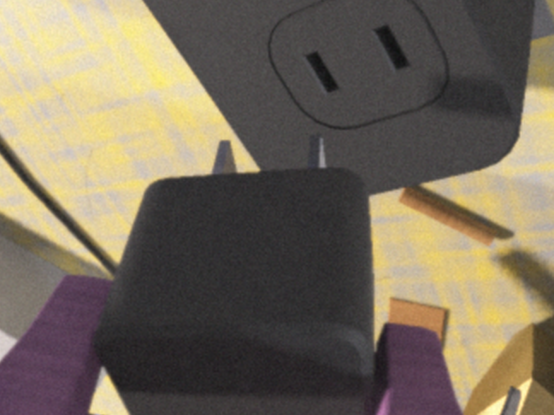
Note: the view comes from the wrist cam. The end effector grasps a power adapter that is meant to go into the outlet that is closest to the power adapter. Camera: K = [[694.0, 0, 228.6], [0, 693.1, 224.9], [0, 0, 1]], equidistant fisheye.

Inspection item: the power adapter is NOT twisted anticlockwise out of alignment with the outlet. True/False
True
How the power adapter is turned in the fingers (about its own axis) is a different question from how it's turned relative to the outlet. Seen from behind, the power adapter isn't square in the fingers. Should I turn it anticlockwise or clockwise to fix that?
clockwise
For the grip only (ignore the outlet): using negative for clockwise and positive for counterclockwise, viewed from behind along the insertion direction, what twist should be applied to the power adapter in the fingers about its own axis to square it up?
-15°
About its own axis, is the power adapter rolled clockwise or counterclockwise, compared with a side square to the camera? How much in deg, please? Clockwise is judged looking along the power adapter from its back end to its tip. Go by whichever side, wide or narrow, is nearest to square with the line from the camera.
15° counterclockwise
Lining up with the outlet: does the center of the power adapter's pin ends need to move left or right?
Right
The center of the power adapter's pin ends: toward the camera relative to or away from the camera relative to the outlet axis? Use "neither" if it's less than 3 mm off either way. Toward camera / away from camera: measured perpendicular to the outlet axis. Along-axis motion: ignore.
Away
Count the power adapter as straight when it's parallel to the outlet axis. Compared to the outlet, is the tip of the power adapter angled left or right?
Left.
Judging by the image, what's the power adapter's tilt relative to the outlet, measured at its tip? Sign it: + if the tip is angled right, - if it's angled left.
-13°
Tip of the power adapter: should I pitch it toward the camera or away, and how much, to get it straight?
Toward, 9°
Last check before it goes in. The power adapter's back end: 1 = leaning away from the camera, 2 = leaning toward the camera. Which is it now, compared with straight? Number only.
2
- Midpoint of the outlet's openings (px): (355, 62)
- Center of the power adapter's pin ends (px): (273, 153)
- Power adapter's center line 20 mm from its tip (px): (258, 252)
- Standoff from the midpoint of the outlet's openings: 18.4 mm
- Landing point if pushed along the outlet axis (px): (313, 86)
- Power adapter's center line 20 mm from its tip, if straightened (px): (214, 250)
